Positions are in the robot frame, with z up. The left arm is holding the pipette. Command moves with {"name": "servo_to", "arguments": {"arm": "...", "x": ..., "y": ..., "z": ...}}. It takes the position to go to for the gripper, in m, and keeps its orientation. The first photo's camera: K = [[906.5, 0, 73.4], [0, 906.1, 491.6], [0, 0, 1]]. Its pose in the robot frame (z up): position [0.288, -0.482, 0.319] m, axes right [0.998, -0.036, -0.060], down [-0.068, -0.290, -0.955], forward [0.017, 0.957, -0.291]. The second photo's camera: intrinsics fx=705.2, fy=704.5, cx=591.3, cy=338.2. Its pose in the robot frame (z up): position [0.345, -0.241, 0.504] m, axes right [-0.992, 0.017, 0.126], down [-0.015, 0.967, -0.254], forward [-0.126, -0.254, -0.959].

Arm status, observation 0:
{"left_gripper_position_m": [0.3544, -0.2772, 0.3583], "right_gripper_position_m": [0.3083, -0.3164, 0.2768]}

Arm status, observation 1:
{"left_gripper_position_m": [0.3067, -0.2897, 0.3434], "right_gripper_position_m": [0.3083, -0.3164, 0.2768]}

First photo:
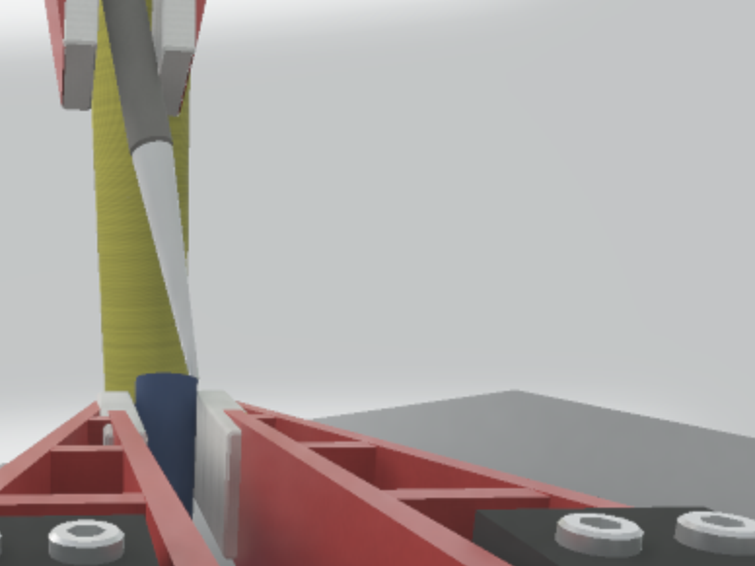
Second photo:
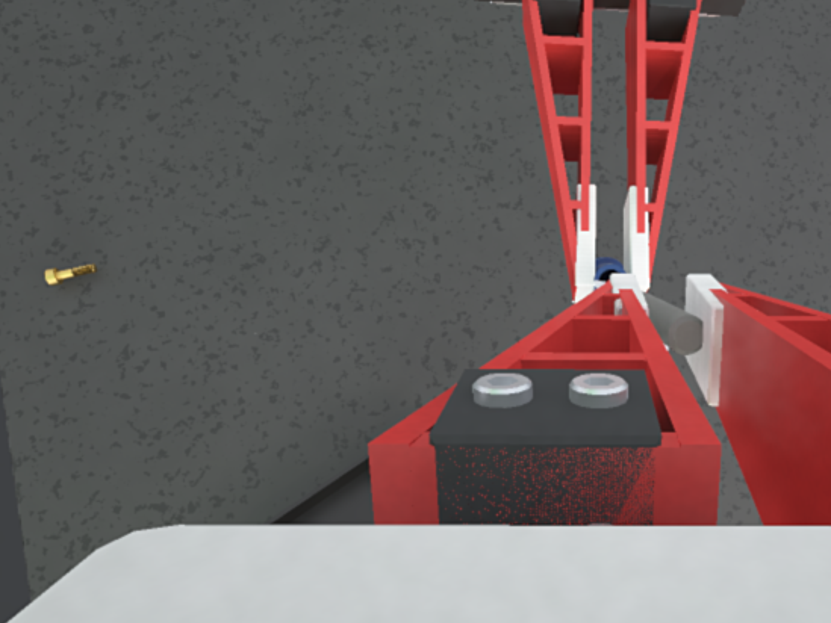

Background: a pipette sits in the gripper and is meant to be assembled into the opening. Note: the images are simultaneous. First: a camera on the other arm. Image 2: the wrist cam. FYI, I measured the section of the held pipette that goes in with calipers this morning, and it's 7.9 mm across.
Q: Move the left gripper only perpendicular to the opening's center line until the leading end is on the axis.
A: {"name": "servo_to", "arguments": {"arm": "left", "x": 0.3015, "y": -0.2898, "z": 0.3441}}

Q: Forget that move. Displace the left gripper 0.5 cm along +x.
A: {"name": "servo_to", "arguments": {"arm": "left", "x": 0.3117, "y": -0.2897, "z": 0.3434}}

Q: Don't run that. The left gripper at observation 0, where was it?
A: [0.3544, -0.2772, 0.3583]
